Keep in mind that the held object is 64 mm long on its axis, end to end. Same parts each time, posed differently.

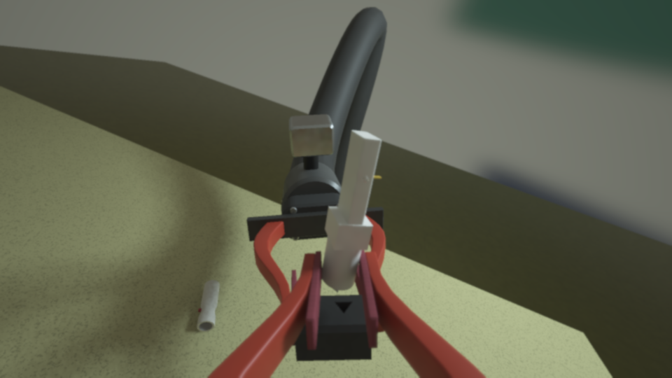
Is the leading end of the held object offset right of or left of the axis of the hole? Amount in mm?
Left, 3.0 mm
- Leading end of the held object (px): (335, 287)
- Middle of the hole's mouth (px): (343, 305)
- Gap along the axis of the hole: 7.3 mm

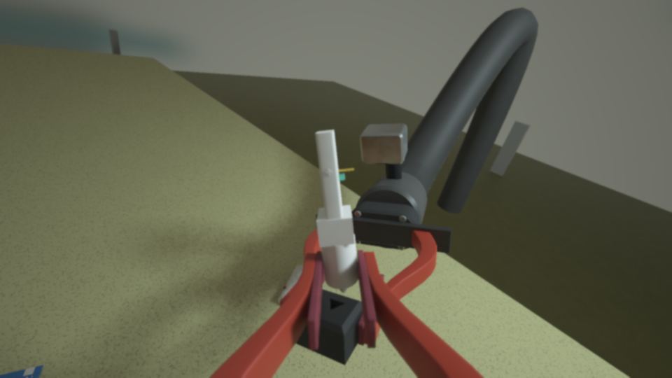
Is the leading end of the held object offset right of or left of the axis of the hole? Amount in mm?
Right, 3.7 mm
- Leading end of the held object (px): (343, 288)
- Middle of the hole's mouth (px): (334, 303)
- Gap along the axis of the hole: 8.1 mm

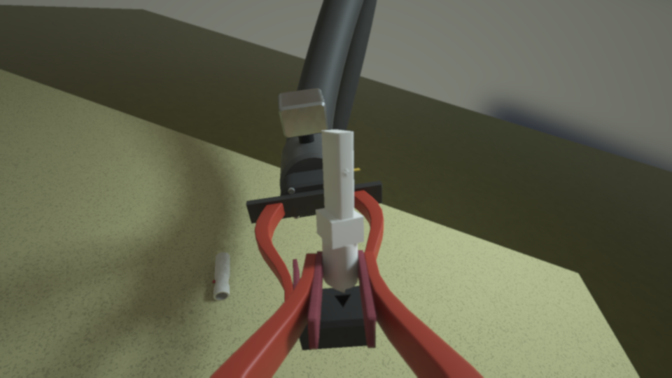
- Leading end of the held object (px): (340, 288)
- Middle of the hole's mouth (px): (342, 299)
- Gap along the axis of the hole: 9.8 mm

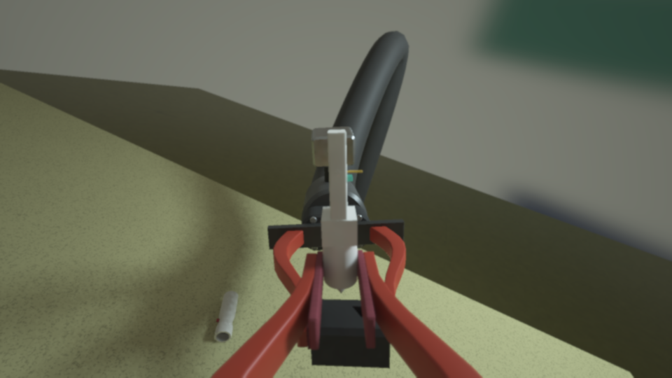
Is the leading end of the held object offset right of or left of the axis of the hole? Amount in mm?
Left, 8.1 mm
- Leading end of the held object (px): (340, 288)
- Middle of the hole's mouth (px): (361, 309)
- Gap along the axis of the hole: 7.3 mm

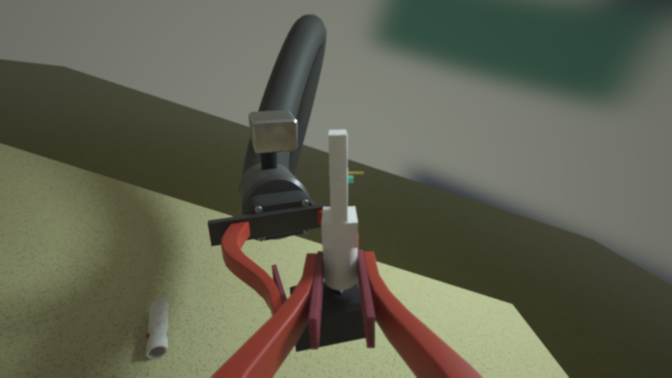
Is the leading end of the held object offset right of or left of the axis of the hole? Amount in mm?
Right, 1.4 mm
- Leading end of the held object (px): (340, 287)
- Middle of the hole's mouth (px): (337, 288)
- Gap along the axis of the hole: 0.2 mm

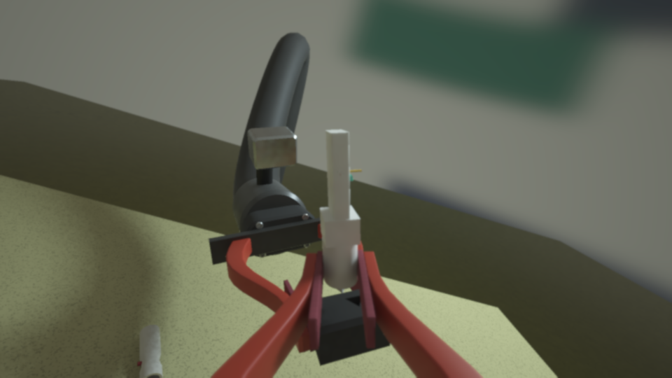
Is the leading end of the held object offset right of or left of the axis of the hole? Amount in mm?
Left, 6.0 mm
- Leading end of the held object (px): (340, 288)
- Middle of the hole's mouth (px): (355, 299)
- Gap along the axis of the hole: 6.7 mm

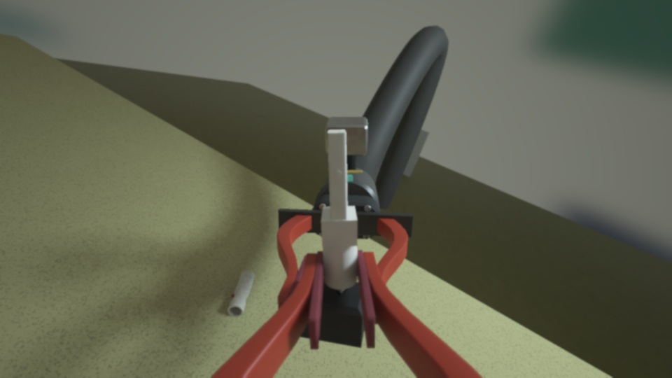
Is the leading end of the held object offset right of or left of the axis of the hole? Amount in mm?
0.0 mm
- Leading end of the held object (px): (340, 288)
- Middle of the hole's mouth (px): (341, 289)
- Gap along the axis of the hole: 0.2 mm

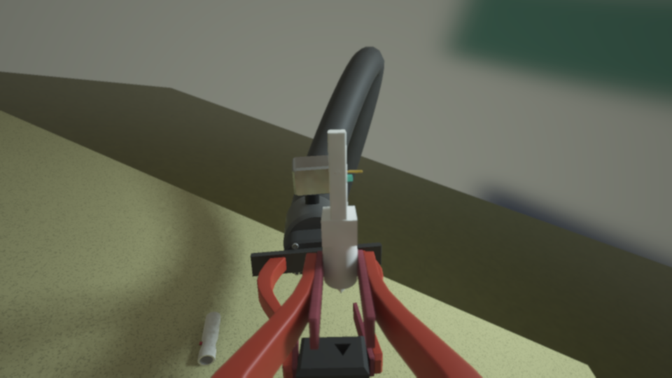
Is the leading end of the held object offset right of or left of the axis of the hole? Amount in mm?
0.0 mm
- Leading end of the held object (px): (340, 288)
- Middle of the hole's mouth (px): (342, 347)
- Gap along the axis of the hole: 29.8 mm
